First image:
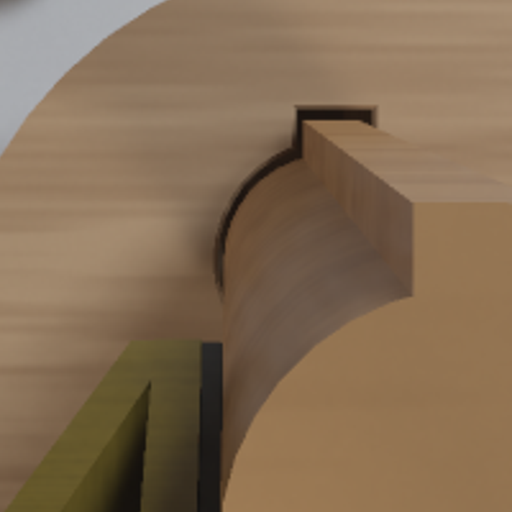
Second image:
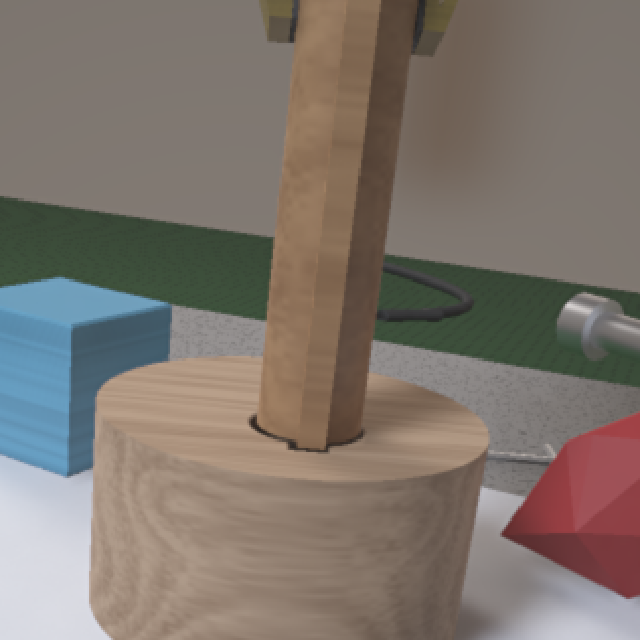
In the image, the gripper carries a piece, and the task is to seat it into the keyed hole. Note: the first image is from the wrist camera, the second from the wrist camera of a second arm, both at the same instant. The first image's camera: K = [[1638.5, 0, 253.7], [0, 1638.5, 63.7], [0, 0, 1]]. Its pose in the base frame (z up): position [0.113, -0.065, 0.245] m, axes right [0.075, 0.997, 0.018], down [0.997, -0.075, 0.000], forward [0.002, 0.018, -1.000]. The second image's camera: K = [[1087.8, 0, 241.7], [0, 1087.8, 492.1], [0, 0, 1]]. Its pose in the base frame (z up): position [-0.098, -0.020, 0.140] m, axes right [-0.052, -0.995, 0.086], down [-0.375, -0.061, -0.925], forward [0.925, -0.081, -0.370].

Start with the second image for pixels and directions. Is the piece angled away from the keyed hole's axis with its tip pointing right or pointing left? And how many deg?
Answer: 0°

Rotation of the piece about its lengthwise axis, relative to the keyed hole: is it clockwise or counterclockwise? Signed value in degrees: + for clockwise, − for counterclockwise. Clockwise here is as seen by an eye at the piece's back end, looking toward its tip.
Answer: 0

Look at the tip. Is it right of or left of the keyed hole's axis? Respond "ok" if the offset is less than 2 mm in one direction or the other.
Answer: ok

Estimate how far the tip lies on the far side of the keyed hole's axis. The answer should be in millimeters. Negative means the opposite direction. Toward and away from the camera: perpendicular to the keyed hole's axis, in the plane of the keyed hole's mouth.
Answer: 0
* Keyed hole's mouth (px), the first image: (334, 260)
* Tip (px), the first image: (330, 260)
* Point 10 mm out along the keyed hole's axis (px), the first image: (340, 271)
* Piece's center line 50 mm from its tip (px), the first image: (369, 335)
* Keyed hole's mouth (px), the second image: (306, 426)
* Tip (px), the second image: (308, 425)
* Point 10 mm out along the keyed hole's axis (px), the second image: (311, 383)
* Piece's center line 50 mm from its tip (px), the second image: (334, 200)
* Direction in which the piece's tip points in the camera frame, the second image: [-0.09, 0.92, 0.37]
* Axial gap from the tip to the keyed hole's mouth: 0 mm
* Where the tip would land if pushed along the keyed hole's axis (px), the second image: (308, 426)
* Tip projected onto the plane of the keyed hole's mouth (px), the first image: (330, 260)
